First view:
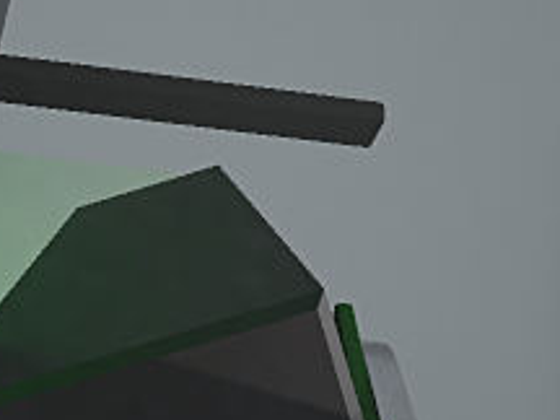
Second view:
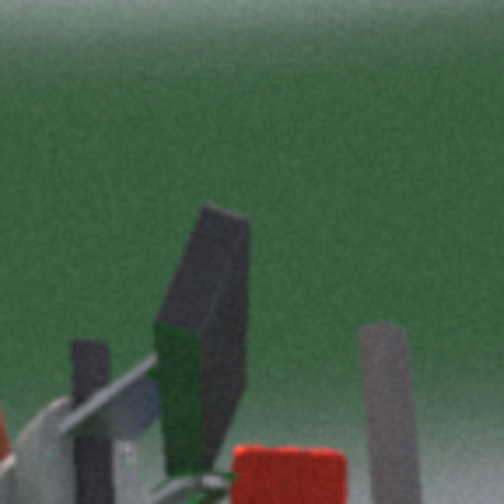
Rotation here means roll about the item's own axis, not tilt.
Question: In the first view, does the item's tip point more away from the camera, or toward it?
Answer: away
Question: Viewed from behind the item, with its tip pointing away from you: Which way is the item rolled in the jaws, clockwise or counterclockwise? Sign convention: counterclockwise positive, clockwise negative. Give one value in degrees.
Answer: +24
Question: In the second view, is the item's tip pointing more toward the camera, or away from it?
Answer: toward
